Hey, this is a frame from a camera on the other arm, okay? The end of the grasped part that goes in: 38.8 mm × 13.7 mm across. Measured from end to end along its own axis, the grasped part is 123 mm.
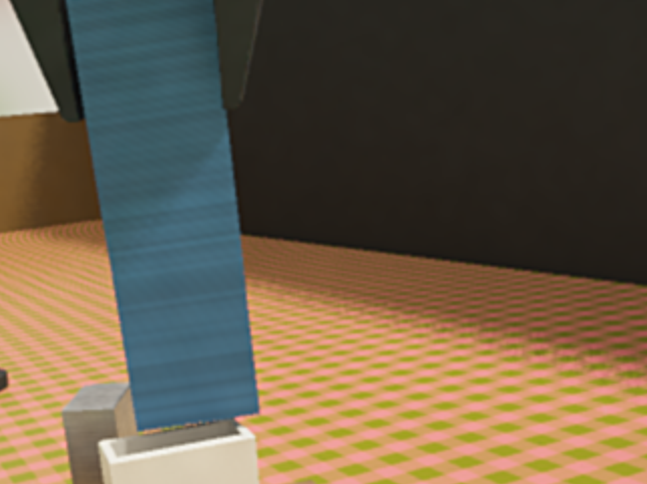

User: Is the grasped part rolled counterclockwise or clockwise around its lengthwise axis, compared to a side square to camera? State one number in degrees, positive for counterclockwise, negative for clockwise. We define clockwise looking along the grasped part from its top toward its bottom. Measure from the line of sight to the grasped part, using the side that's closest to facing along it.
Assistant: 2

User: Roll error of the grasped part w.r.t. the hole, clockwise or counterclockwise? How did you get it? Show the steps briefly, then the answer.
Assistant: Across its bottom, its midline runs from x=137, y=425 to x=257, y=408
Matched to the hole, that would run from x=138, y=429 to x=254, y=404
So it's rolled about 12° clockwise
Answer: Clockwise

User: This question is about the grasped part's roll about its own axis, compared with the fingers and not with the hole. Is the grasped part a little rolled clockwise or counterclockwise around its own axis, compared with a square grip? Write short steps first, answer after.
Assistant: Across its bottom, its midline runs from x=137, y=425 to x=257, y=408
Square in the fingers, that would run from x=138, y=422 to x=258, y=411
So it's rolled about 12° counterclockwise
Answer: Counterclockwise

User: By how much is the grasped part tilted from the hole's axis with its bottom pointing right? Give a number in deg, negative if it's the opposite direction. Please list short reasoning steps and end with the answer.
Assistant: Bottom at x=197, y=417
50 mm back along its center line: x=175, y=259
If it were straight, that would be at x=181, y=259
The difference has a component of 6.3 px left
At about 3.33 px/mm, that's 6.3 / 3.33 = 1.9 mm
Its top leans asin(1.9 / 50) = 2° that way, so its bottom points right
Answer: 2

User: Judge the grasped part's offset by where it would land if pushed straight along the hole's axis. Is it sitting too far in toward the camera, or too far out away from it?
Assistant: Too far out away from it

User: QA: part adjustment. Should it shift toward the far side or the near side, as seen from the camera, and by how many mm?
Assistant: Near side, 9.9 mm
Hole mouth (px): x=175, y=438
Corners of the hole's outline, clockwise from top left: x=108, y=442, x=229, y=420, x=243, y=434, x=116, y=457
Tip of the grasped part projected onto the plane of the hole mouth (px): x=198, y=425
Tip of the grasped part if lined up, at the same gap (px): x=174, y=429
